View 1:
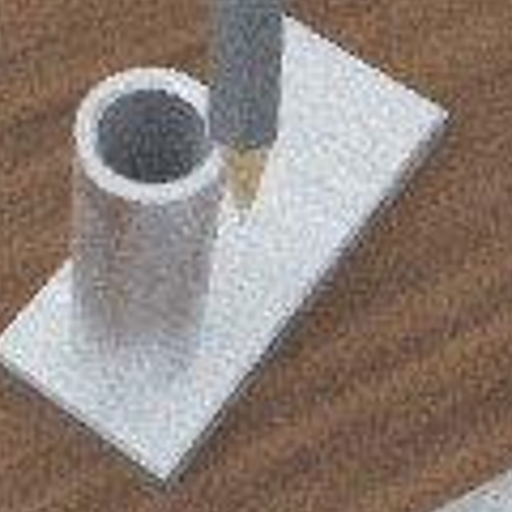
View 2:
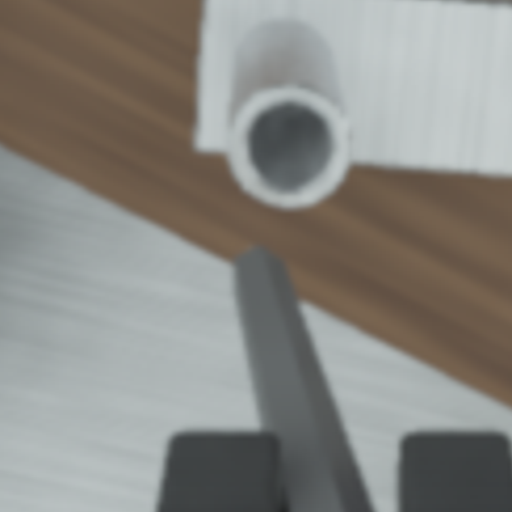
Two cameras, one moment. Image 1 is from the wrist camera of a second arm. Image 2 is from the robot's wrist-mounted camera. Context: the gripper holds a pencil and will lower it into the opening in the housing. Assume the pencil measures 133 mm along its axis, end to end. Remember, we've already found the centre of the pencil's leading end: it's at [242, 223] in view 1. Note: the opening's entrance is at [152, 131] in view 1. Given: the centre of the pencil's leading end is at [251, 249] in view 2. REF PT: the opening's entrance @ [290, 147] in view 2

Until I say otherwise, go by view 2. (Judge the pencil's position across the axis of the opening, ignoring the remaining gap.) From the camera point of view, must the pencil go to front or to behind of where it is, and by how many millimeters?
To front, 14 mm
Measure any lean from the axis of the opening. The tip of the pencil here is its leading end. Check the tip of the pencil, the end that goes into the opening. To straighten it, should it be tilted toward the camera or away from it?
Toward the camera
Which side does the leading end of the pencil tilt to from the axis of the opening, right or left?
Left
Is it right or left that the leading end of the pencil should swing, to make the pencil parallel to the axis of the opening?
Right
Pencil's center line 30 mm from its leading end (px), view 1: [246, 25]
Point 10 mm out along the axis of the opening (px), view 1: [156, 78]
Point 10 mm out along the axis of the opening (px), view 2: [291, 166]
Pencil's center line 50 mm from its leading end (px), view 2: [275, 336]
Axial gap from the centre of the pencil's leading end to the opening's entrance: 2 mm
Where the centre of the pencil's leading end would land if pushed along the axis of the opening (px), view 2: [251, 245]
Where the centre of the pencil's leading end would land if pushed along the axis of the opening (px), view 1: [241, 231]
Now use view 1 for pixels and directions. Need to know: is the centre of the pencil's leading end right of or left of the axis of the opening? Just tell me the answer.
Right
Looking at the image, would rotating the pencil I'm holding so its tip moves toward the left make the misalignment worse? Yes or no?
No
